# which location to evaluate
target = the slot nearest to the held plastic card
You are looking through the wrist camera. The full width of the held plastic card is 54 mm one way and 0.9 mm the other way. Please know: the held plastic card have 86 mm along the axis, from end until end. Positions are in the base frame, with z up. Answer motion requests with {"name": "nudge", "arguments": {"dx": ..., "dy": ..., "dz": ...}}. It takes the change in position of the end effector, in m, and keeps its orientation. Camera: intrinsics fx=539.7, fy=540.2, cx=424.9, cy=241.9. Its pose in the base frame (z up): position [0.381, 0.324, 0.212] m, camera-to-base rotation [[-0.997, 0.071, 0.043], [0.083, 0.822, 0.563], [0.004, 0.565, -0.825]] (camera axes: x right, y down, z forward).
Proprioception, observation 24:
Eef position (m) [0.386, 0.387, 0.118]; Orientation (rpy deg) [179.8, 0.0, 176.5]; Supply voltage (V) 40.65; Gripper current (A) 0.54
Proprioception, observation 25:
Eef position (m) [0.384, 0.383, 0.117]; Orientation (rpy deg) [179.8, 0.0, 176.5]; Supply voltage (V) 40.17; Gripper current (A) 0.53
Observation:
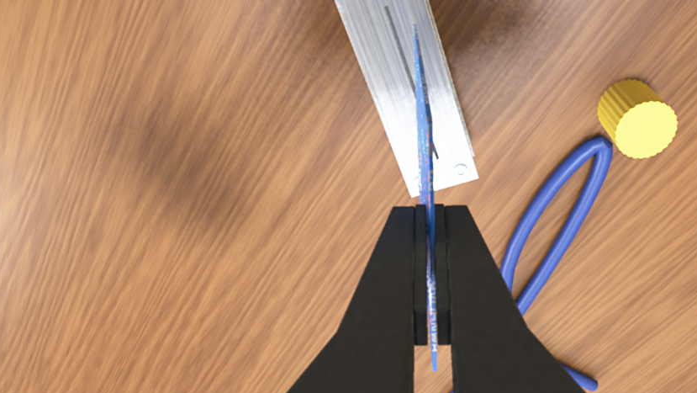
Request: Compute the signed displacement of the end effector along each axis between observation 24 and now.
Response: [-0.002, -0.004, -0.001]

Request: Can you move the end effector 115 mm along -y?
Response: {"name": "nudge", "arguments": {"dx": 0.000, "dy": -0.115, "dz": 0.000}}

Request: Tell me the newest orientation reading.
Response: [179.8, 0.0, 176.5]

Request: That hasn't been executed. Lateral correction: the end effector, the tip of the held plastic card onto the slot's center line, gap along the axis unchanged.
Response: {"name": "nudge", "arguments": {"dx": 0.001, "dy": -0.004, "dz": 0.000}}
